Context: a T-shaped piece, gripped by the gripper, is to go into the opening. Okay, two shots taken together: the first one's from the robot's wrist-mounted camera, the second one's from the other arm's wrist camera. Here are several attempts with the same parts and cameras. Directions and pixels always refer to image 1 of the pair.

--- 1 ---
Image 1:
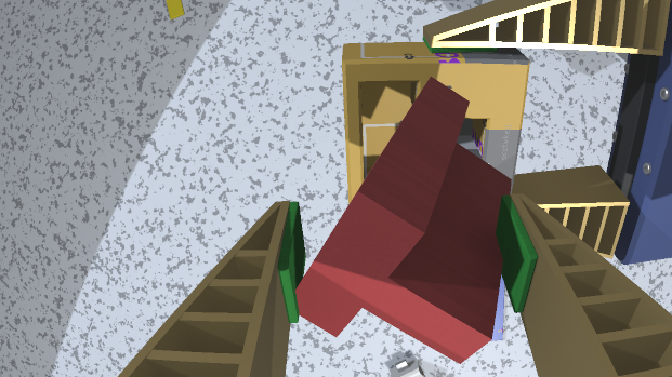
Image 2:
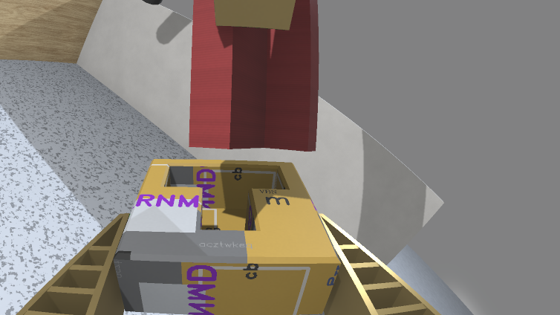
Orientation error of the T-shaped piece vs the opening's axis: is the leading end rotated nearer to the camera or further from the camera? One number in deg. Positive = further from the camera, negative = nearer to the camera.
7

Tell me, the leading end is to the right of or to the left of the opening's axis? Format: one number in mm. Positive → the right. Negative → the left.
6.6

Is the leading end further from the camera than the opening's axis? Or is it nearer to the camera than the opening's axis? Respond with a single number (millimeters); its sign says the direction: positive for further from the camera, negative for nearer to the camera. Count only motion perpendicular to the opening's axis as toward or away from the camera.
-1.2
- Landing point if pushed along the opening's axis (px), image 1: [442, 133]

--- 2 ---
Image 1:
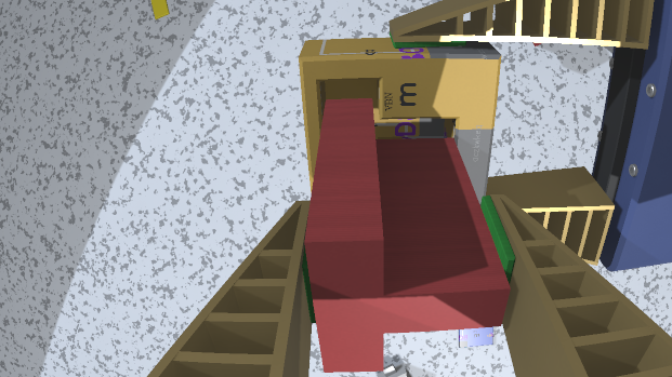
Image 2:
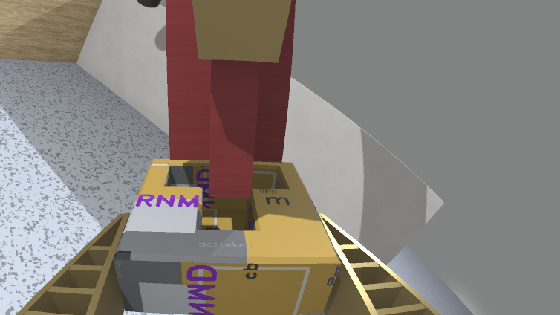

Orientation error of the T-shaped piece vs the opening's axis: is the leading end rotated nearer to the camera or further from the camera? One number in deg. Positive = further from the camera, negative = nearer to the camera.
0

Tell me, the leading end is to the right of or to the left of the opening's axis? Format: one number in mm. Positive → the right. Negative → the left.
0.0

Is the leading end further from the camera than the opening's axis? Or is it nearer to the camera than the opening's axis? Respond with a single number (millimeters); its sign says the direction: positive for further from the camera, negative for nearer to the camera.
0.0
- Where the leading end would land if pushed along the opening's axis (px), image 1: [389, 142]

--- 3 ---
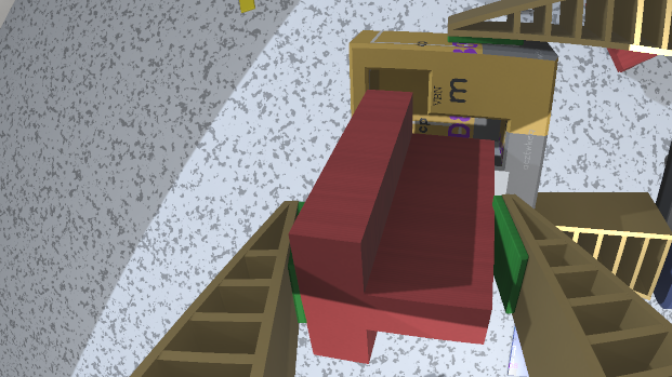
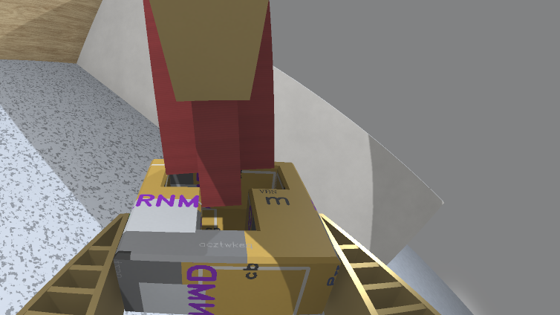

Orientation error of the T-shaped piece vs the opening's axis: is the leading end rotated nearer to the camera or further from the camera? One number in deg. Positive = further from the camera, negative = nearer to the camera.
-5

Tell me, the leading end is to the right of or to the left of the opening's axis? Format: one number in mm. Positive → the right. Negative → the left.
-1.5

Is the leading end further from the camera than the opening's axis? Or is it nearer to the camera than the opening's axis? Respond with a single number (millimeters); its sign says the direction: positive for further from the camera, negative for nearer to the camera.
2.2
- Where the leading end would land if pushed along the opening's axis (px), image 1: [431, 145]

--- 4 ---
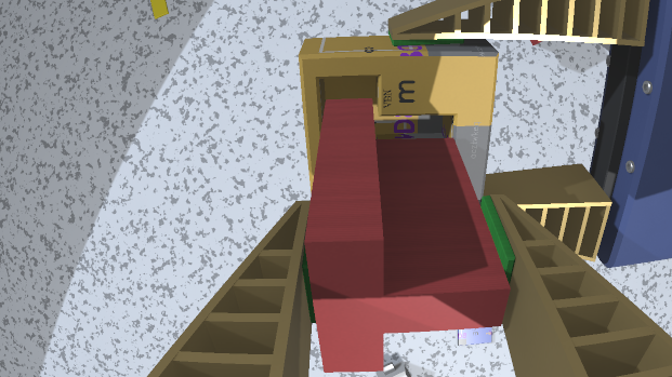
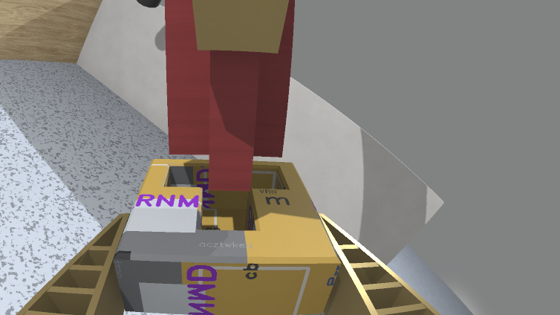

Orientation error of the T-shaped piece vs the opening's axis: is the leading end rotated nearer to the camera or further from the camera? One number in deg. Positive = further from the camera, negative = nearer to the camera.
0

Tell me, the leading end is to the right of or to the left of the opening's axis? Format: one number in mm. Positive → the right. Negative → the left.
0.2

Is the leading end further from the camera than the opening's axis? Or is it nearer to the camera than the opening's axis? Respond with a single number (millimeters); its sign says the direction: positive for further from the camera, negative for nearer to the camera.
0.2
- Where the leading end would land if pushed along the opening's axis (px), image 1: [389, 139]

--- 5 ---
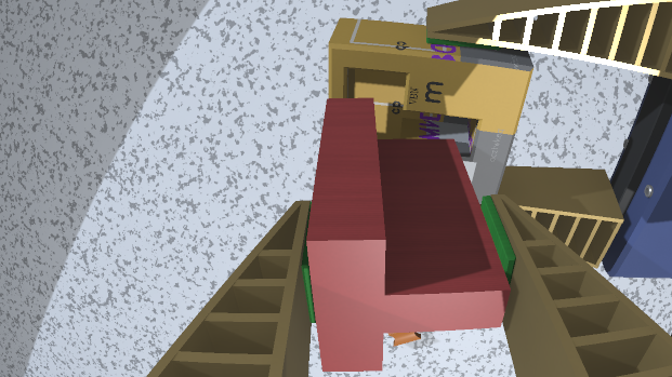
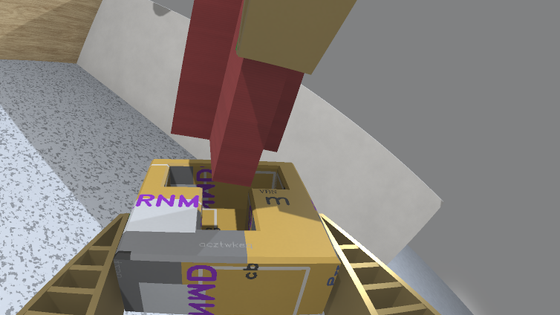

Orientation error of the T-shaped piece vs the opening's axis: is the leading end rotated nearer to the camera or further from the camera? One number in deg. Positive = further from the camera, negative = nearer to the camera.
11

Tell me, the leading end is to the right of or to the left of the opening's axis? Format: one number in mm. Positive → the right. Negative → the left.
-5.3
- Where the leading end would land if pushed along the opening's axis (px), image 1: [394, 131]

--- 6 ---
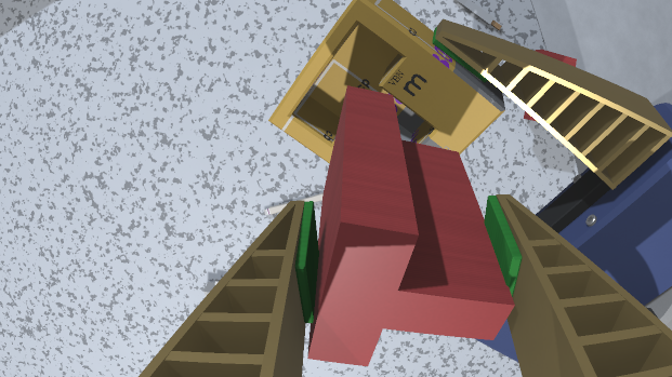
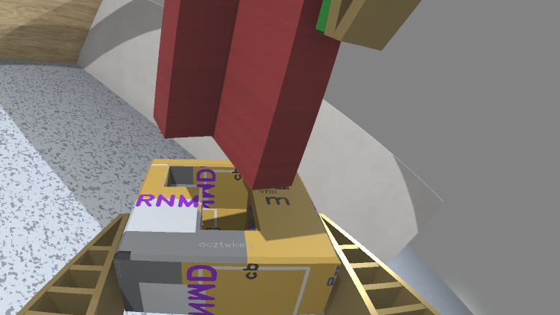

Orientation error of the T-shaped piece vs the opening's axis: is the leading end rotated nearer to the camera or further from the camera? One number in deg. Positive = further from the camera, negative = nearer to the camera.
5

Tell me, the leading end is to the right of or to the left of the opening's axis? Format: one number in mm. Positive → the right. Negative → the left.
12.2

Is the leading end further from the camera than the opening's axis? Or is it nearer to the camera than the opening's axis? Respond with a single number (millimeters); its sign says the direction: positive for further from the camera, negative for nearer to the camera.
2.3
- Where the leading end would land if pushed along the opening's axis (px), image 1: [402, 125]
